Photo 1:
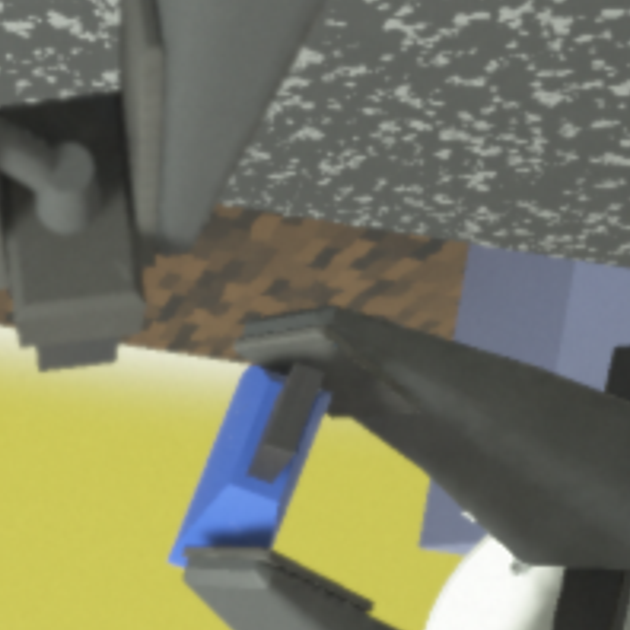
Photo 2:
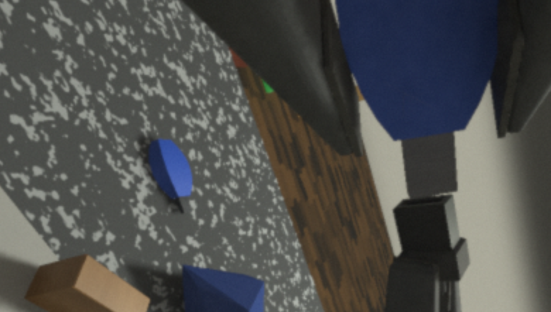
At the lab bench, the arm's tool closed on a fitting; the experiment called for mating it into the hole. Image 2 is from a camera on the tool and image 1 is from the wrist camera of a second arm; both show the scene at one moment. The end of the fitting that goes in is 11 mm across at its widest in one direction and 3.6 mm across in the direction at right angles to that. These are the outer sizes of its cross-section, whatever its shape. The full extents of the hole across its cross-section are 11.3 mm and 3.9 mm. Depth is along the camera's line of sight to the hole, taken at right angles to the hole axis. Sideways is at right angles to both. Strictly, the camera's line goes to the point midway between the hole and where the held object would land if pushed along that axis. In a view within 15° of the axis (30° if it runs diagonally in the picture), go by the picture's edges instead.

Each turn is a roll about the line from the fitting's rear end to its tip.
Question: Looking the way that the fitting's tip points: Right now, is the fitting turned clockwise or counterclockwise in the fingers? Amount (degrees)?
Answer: 7° counterclockwise

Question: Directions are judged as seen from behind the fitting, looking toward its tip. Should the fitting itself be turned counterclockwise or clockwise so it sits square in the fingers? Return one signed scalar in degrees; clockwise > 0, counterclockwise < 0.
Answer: 7

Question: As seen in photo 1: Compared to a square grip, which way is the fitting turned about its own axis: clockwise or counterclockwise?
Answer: Clockwise
